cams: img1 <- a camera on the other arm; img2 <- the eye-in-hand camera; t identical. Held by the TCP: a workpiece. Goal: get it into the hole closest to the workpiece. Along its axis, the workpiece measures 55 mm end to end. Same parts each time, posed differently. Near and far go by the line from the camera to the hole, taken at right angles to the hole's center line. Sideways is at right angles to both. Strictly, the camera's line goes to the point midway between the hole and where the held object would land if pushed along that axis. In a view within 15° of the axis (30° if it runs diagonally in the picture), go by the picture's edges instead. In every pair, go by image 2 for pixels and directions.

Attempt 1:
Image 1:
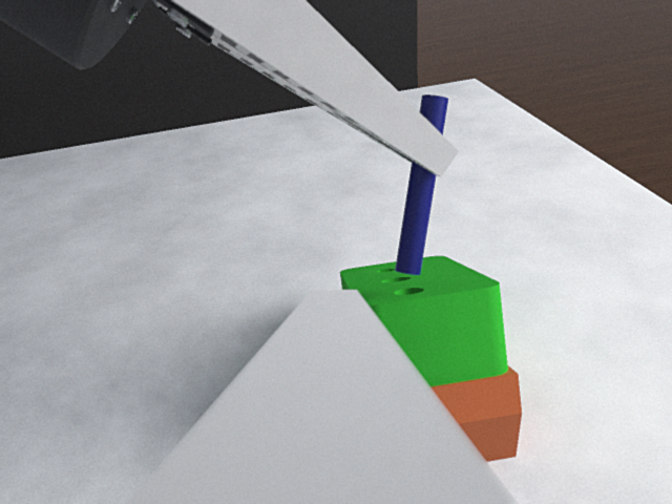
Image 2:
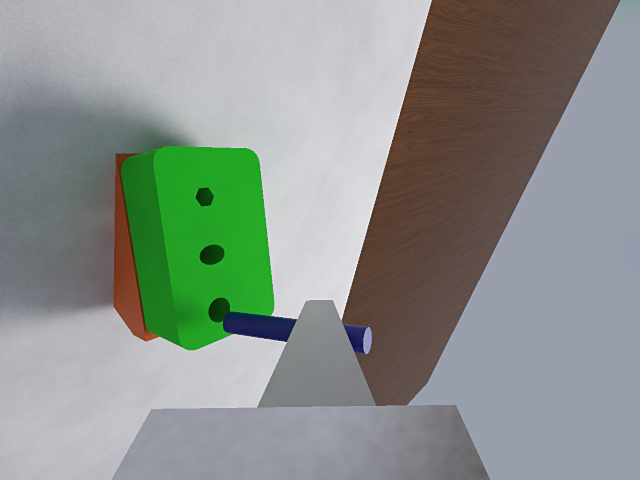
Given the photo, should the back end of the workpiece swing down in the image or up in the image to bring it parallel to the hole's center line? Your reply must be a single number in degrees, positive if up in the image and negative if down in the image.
-8
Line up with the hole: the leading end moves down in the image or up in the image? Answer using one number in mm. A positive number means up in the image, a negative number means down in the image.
3.3
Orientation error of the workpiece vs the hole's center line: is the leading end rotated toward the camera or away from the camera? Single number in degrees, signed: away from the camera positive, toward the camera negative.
-14
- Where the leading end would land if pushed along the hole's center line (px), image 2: (219, 318)

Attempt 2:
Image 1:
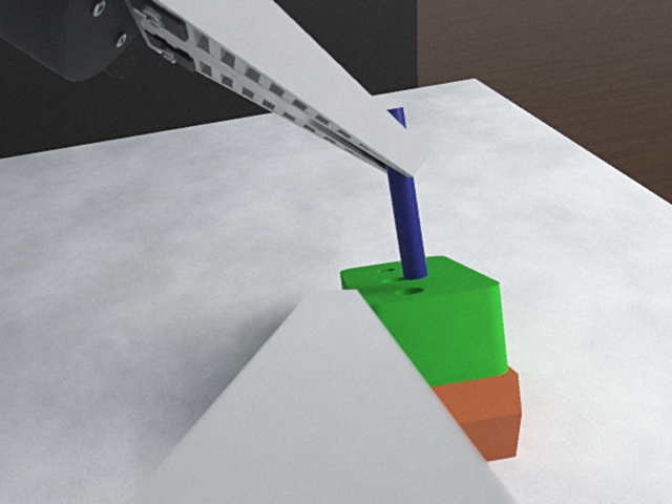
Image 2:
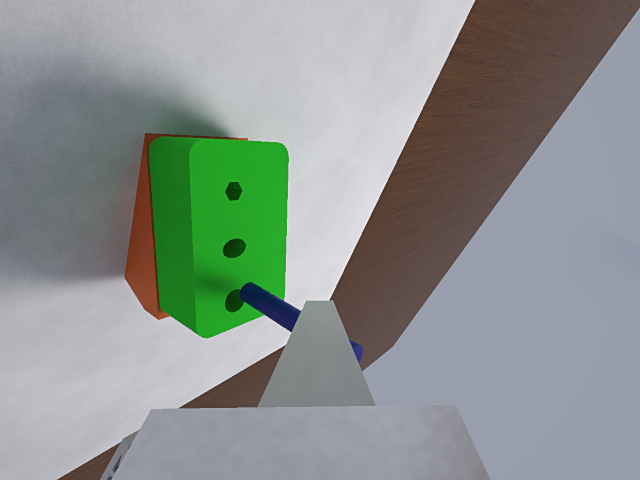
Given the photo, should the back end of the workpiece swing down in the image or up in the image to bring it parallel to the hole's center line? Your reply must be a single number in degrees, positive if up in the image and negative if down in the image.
4
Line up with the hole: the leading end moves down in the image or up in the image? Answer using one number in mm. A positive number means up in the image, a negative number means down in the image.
-5.5
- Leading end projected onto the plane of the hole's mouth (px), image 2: (242, 289)

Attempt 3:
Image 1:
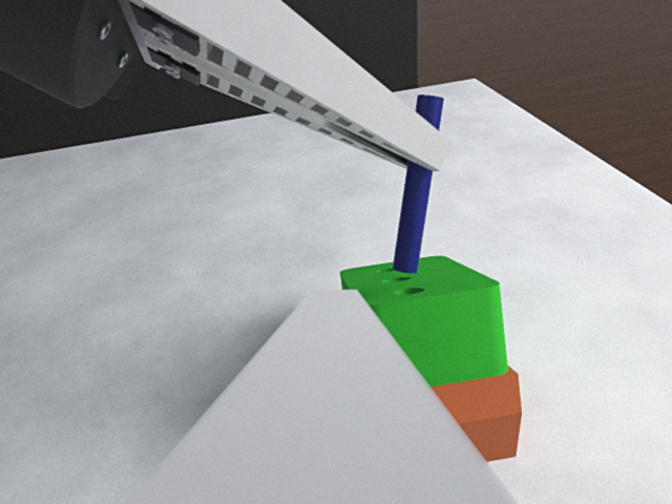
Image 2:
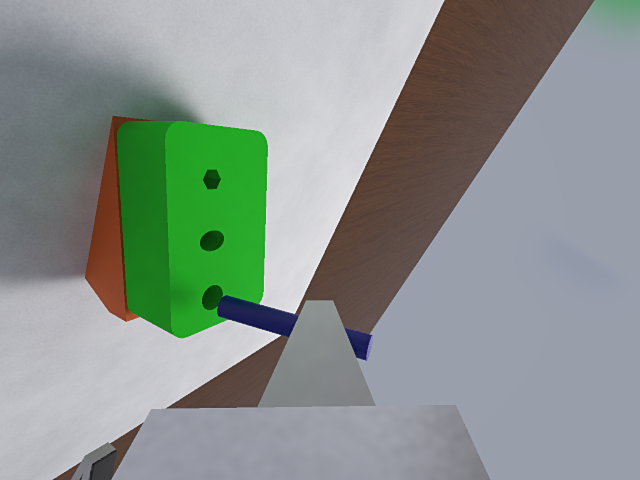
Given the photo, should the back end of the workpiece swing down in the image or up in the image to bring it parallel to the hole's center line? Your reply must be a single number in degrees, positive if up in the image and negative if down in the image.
-6
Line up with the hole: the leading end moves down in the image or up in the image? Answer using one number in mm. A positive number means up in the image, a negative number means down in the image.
1.3
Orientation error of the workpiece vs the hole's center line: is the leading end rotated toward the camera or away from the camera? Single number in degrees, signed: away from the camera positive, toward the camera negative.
-14
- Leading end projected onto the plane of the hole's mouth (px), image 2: (211, 300)

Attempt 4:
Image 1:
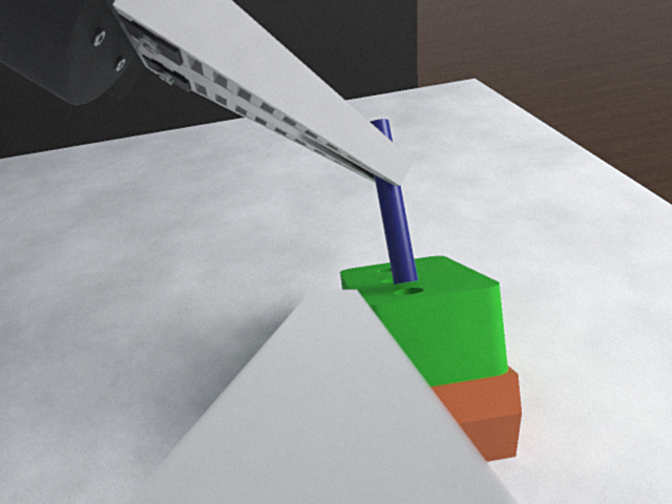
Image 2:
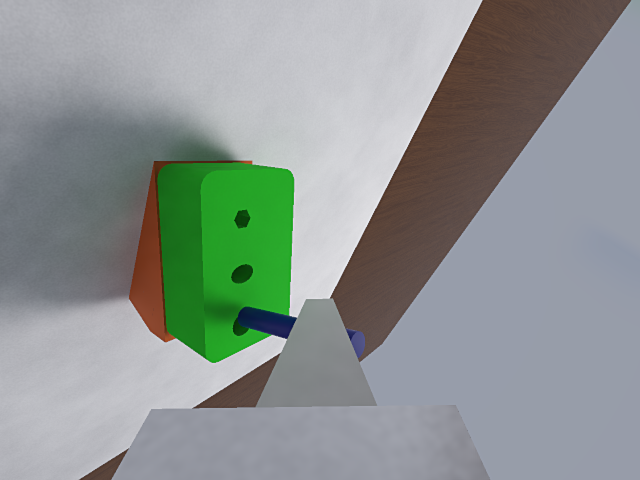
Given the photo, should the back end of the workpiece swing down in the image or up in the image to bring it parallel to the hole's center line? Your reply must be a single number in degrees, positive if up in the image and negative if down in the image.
-8
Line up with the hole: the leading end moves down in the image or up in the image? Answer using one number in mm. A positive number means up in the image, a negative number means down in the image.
-3.4
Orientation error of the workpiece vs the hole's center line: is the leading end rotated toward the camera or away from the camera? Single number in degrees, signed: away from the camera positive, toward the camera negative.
8
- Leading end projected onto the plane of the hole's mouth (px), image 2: (242, 314)
